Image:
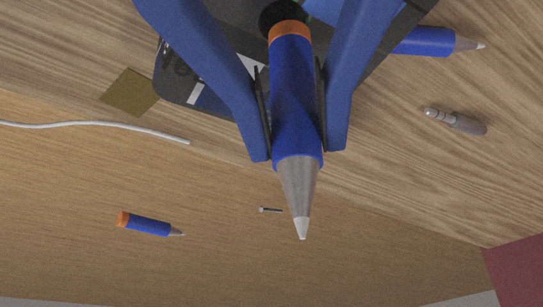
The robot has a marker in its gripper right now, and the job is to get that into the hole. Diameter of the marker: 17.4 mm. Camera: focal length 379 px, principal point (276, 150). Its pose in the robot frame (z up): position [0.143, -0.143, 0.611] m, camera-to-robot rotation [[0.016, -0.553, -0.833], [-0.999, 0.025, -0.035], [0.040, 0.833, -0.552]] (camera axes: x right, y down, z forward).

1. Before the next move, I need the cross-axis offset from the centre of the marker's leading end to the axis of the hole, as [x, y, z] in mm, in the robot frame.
[4.1, 2.1, -0.3]

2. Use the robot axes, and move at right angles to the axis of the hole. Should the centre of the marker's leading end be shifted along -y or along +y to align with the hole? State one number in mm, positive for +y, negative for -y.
2

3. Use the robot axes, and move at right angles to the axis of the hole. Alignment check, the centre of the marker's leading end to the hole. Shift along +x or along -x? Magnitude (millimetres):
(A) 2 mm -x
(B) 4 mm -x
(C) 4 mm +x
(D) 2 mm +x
C

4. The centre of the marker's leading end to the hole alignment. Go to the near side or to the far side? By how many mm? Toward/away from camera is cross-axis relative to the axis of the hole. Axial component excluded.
4 mm to the near side

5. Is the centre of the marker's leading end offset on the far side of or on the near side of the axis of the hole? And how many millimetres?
4 mm to the far side

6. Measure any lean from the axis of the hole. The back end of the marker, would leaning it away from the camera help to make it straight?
No

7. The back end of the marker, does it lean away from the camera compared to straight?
Yes

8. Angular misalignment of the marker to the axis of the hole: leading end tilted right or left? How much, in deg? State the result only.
6 degrees right

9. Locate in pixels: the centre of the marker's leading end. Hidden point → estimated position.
(289, 34)

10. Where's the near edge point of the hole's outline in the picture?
(279, 1)

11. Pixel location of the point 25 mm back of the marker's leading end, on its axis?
(292, 82)

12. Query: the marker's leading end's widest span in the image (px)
37

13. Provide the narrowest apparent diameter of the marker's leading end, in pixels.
27

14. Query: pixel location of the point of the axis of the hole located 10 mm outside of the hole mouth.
(286, 36)

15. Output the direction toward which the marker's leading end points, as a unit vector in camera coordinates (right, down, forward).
[-0.03, -0.88, 0.47]

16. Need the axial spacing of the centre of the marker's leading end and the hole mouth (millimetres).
3

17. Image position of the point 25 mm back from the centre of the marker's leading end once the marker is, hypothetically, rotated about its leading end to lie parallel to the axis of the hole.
(297, 72)

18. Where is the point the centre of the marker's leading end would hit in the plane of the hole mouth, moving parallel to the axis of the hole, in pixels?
(288, 30)
